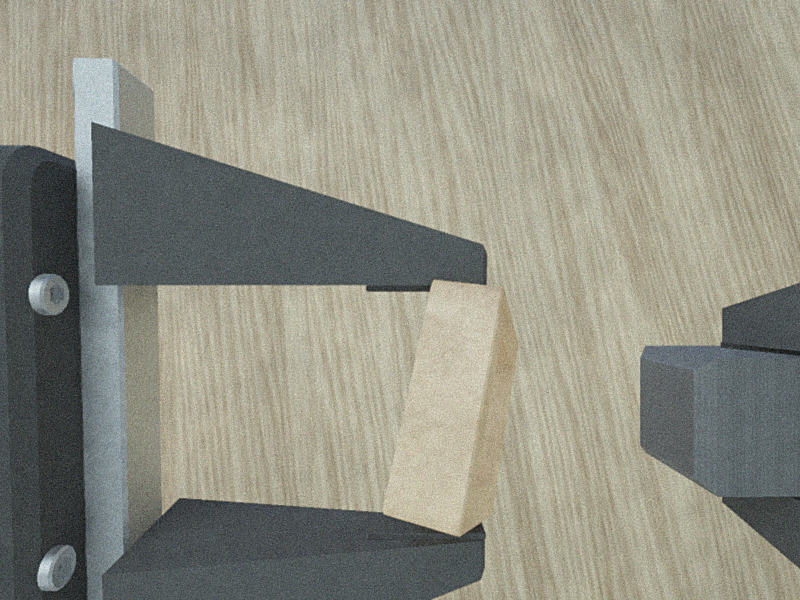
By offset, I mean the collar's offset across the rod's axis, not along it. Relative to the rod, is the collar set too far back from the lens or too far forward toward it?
Too far forward toward the lens, 3.9 mm.

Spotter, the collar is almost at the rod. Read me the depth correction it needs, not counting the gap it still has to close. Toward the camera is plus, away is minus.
-3.9 mm

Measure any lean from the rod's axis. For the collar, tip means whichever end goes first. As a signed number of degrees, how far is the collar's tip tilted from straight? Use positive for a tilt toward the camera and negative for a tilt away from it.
+18.5°

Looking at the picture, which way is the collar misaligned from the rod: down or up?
Down

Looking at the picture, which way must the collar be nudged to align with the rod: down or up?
Up

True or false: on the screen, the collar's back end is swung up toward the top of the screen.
True

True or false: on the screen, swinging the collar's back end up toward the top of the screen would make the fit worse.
True
